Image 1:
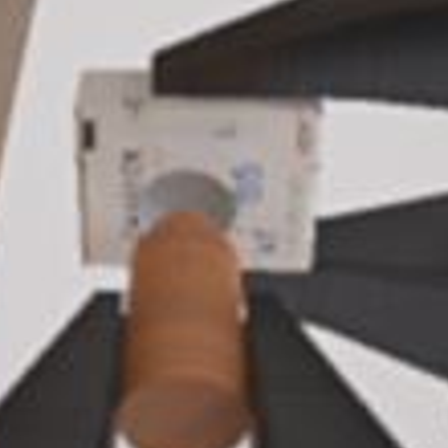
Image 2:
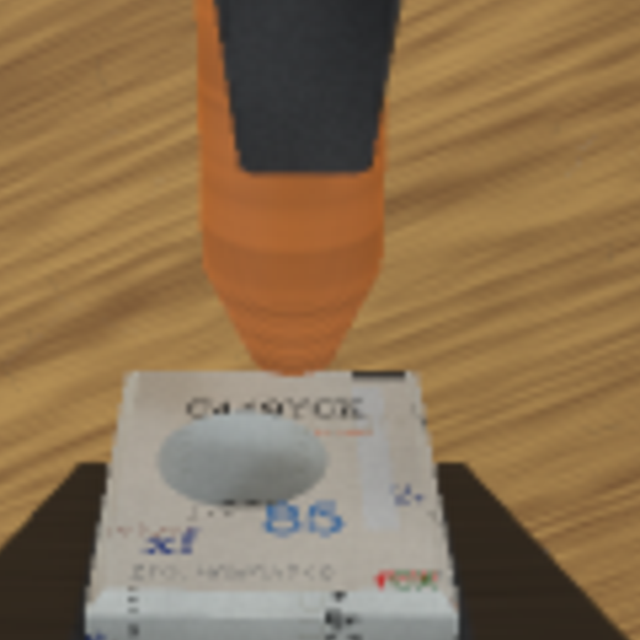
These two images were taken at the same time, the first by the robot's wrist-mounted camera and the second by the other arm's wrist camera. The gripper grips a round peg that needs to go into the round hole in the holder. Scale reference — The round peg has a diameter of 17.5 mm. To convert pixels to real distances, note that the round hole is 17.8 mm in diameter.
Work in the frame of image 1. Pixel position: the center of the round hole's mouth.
(186, 212)

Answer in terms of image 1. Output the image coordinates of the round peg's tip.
(184, 227)

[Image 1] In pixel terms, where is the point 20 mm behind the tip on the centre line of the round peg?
(184, 303)

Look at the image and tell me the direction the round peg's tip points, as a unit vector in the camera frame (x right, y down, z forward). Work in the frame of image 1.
[-0.01, -0.45, 0.89]

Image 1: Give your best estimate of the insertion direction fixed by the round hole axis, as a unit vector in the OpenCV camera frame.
[-0.01, -0.45, 0.89]

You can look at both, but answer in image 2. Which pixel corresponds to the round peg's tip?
(292, 354)

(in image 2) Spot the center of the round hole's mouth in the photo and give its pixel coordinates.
(242, 458)

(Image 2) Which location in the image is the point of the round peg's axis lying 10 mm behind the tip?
(292, 264)

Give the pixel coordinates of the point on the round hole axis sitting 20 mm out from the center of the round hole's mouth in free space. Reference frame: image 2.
(240, 286)

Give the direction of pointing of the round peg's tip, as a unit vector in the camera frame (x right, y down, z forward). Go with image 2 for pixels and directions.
[0.00, 0.92, 0.38]

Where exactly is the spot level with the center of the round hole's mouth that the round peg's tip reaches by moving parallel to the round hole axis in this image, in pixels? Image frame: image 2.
(291, 456)

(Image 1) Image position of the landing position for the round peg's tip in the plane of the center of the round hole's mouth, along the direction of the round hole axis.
(185, 187)

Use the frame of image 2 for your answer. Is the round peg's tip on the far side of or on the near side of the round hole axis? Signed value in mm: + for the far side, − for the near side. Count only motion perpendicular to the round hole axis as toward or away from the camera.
0.3

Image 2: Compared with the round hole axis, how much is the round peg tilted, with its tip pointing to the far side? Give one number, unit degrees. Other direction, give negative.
0

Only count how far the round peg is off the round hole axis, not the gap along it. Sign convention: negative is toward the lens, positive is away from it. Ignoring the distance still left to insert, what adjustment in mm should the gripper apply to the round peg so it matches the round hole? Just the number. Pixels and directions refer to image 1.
5.1

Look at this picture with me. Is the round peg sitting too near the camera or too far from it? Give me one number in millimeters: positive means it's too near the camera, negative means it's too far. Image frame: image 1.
+5.1 mm
